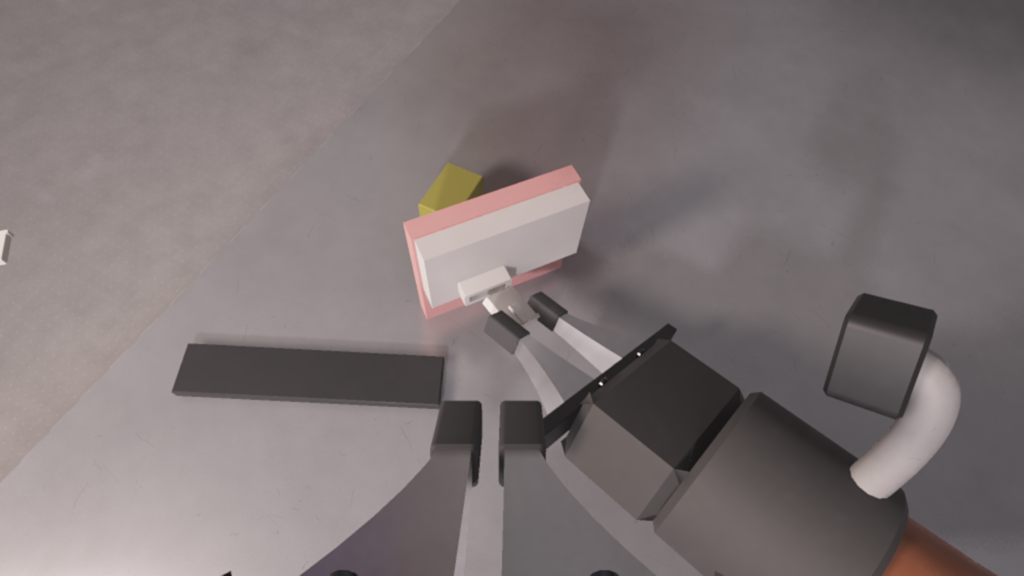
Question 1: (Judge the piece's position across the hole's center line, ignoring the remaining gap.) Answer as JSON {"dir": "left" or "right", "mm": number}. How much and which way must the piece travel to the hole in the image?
{"dir": "left", "mm": 4}
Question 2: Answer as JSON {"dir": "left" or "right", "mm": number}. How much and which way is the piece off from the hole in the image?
{"dir": "right", "mm": 4}
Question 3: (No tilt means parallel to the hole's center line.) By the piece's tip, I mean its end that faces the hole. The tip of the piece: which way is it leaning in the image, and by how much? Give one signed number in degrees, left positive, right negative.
12.4°
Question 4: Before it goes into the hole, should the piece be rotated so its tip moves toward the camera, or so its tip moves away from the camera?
It should be rotated so its tip moves away from the camera.
